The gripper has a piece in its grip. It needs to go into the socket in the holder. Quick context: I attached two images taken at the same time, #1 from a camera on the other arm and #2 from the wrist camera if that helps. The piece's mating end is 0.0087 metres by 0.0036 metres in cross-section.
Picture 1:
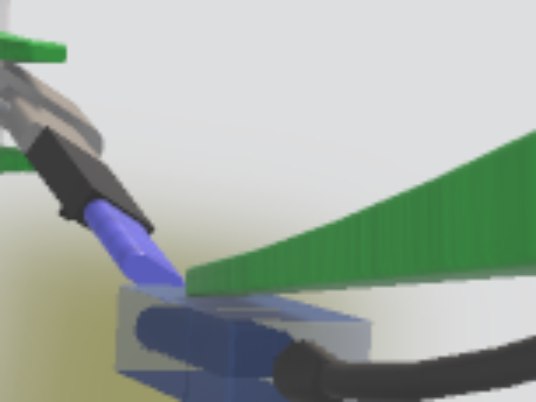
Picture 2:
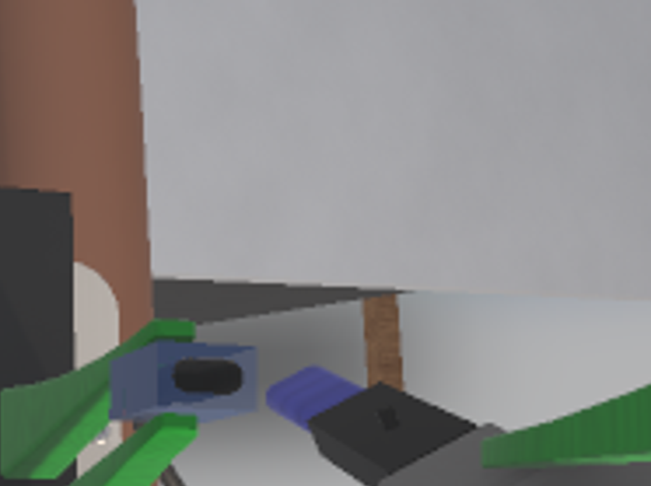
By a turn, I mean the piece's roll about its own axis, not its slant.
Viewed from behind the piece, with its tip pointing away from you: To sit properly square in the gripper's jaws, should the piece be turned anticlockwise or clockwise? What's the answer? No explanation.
Clockwise
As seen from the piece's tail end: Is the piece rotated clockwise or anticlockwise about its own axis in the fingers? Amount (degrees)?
30° anticlockwise
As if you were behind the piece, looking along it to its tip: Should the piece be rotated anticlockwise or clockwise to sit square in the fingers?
Clockwise
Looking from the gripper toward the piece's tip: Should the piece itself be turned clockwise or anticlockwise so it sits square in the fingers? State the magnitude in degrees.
30° clockwise
